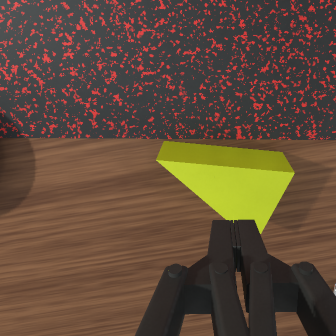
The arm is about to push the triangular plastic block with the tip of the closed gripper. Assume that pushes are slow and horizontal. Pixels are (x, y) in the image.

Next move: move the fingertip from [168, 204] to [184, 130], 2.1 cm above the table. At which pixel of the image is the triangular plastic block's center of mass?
[234, 180]

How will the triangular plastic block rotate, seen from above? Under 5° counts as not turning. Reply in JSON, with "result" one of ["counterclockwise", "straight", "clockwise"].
{"result": "clockwise"}
